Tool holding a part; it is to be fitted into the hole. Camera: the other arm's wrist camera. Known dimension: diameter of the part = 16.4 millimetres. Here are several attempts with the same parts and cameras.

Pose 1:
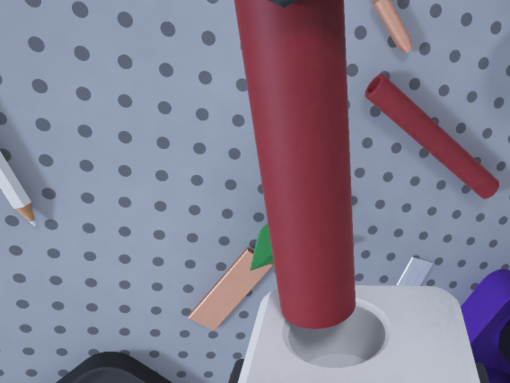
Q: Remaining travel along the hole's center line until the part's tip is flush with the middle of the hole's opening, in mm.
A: 1.6 mm

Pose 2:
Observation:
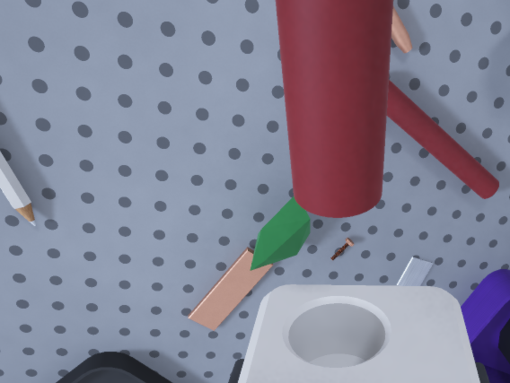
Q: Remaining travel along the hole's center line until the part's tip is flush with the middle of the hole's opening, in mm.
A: 29.0 mm

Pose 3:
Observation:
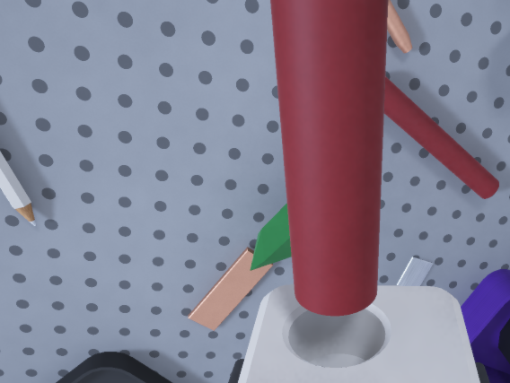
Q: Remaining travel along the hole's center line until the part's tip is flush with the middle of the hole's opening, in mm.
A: 10.1 mm

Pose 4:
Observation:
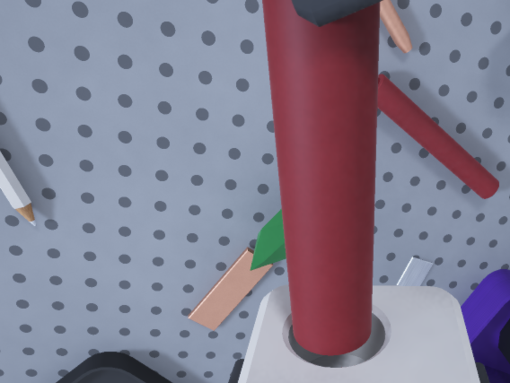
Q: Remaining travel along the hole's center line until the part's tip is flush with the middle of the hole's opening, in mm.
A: 0.2 mm

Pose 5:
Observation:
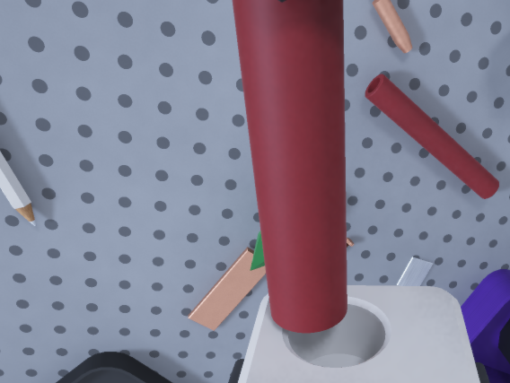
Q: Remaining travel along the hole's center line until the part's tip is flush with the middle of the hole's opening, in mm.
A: 2.1 mm

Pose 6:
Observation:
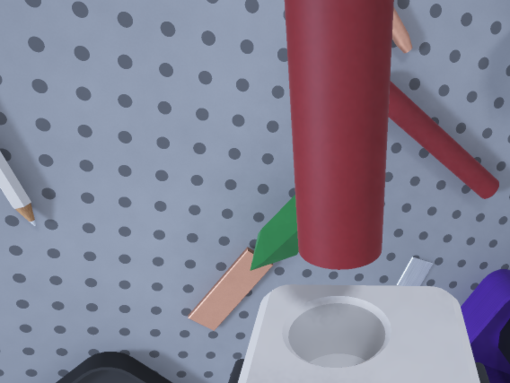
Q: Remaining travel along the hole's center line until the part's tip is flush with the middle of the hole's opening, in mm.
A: 17.3 mm

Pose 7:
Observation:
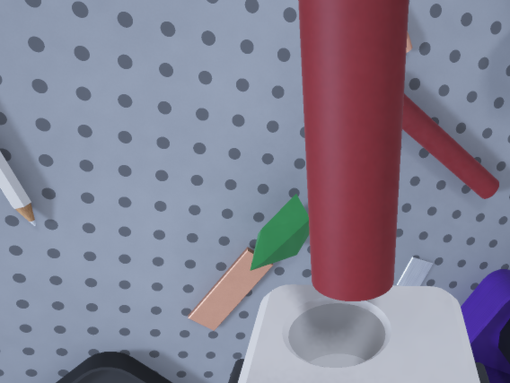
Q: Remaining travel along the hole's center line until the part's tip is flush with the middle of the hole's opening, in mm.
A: 11.6 mm

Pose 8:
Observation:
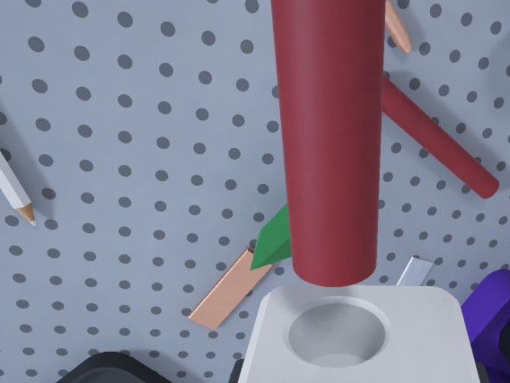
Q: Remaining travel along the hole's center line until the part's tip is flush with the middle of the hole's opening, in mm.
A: 15.3 mm
